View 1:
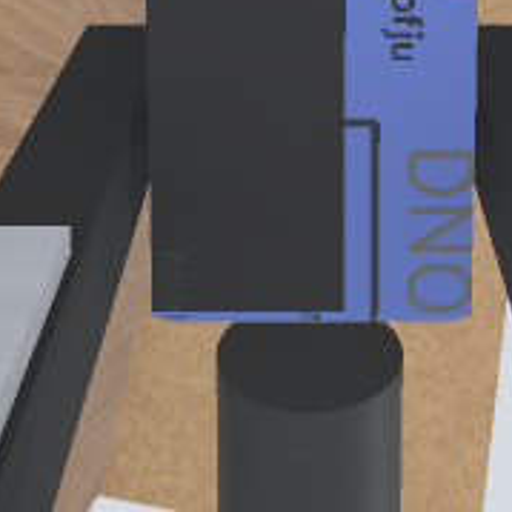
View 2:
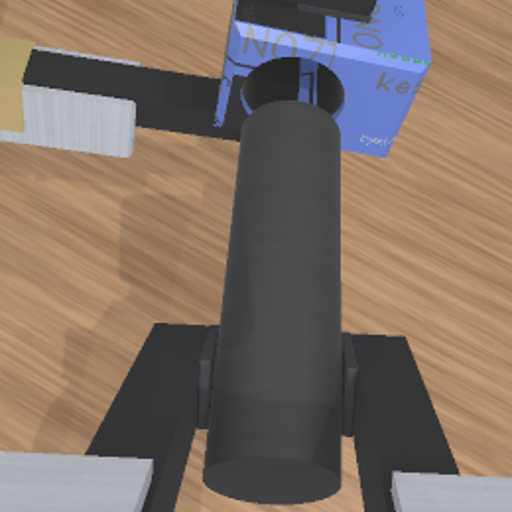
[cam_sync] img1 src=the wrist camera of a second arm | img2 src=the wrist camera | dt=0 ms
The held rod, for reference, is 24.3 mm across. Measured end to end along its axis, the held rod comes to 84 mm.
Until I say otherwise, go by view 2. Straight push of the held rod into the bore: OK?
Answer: Yes. It's lined up and straight, so slide it straight in.

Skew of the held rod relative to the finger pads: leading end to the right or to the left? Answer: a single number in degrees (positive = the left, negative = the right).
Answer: +0.1

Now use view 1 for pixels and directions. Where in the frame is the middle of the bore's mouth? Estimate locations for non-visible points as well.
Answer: (309, 248)

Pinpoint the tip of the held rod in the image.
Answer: (309, 350)

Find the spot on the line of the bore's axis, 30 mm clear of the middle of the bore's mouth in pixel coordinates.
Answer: (309, 462)

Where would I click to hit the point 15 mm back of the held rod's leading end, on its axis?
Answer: (309, 455)

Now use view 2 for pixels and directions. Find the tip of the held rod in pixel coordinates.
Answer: (290, 137)

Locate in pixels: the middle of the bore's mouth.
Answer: (293, 97)

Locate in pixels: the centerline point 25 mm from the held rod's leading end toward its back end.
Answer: (286, 217)

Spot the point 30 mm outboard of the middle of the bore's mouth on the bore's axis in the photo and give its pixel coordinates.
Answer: (288, 186)

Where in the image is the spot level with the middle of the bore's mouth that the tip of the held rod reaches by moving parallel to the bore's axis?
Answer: (293, 97)

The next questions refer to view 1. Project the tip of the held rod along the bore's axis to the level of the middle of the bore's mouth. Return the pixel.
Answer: (309, 248)

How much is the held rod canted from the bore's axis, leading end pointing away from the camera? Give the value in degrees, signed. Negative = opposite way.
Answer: -0.1
